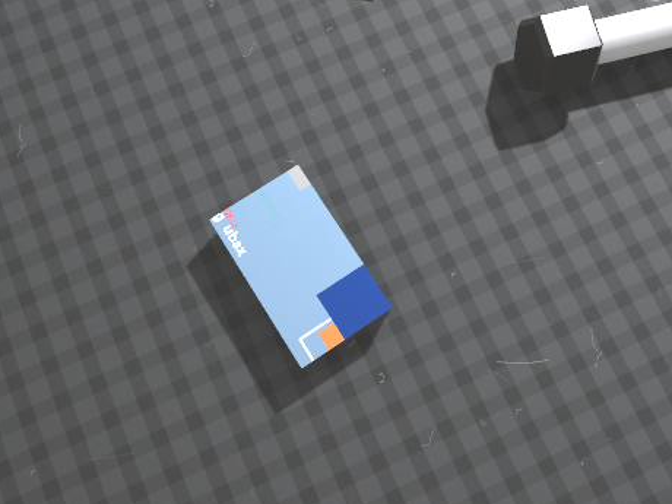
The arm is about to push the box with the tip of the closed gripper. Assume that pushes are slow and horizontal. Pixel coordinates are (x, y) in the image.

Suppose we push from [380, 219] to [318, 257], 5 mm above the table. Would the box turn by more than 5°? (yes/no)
no
